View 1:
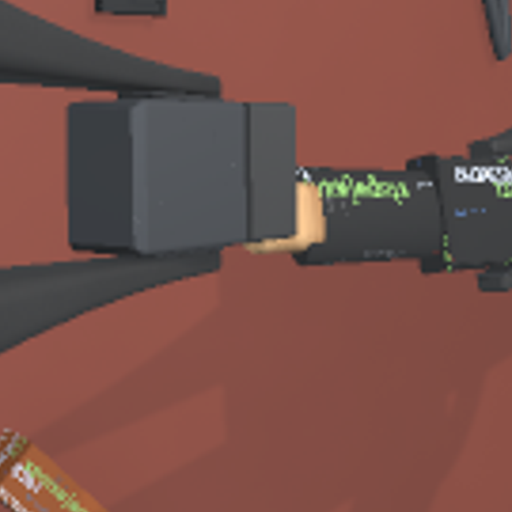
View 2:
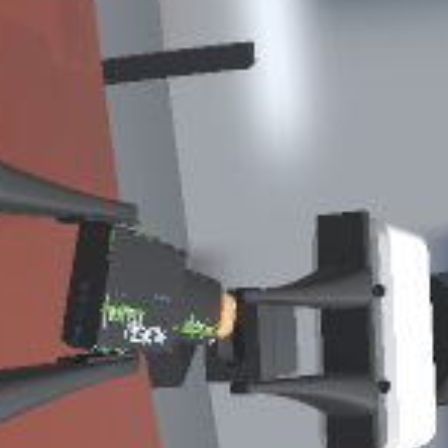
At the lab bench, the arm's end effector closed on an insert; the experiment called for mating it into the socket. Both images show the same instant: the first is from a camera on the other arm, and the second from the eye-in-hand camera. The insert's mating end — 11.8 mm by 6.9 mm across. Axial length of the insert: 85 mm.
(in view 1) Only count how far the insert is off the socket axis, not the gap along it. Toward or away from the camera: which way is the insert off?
Away from the camera

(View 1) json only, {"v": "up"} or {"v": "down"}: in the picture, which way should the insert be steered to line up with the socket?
{"v": "up"}

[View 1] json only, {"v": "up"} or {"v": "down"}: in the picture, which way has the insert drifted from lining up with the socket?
{"v": "down"}

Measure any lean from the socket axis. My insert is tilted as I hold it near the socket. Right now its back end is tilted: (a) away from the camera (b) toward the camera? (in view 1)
b

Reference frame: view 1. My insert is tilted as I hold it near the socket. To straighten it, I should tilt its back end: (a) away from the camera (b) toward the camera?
a

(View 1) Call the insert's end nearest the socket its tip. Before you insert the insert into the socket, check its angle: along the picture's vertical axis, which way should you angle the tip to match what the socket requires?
Down

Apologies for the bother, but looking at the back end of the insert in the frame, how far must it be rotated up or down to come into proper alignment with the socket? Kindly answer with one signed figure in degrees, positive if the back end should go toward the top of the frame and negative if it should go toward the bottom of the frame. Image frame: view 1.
+3°

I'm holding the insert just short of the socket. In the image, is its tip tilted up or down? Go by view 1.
Up
